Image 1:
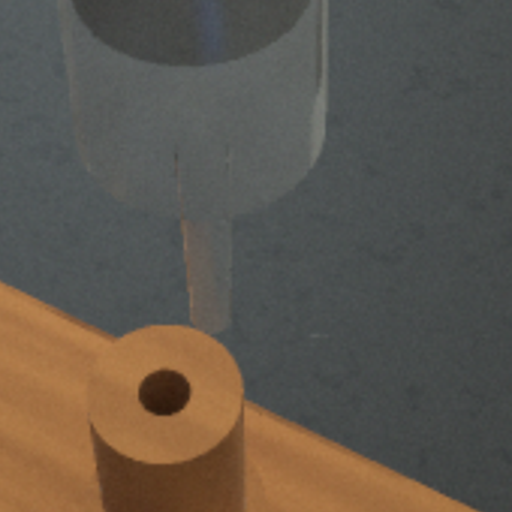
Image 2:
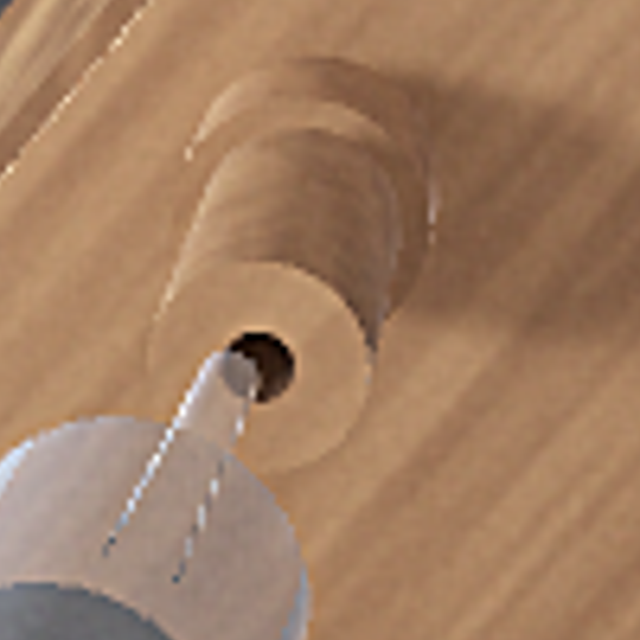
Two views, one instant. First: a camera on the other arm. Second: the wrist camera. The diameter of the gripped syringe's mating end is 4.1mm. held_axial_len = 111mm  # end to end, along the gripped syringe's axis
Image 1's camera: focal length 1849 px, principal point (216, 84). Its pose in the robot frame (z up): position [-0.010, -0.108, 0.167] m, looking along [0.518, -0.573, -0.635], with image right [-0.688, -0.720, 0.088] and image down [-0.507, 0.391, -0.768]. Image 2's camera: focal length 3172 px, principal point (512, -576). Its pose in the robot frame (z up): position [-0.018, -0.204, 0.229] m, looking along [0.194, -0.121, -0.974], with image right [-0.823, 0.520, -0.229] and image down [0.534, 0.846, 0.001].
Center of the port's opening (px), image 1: (164, 392)
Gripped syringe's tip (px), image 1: (211, 317)
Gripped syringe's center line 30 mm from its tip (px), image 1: (197, 69)
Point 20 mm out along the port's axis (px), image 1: (152, 266)
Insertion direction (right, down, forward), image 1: [0.02, 0.63, 0.78]
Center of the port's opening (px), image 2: (258, 367)
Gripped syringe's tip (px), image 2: (231, 377)
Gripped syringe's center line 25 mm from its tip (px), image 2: (126, 596)
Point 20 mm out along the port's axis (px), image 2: (210, 527)
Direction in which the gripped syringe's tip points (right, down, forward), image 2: [0.12, -0.14, 0.98]
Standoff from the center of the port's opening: 10.9 mm
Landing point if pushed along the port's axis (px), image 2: (256, 298)
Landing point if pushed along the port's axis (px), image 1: (214, 383)
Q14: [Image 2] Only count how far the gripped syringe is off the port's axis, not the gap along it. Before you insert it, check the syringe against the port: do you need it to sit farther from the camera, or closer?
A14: Farther
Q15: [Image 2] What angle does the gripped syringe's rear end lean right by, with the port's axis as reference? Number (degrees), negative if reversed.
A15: -3.9
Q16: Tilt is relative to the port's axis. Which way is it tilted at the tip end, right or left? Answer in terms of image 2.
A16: right
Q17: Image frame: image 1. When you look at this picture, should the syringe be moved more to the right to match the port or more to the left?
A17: left
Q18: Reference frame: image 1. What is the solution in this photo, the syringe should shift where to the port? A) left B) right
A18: A
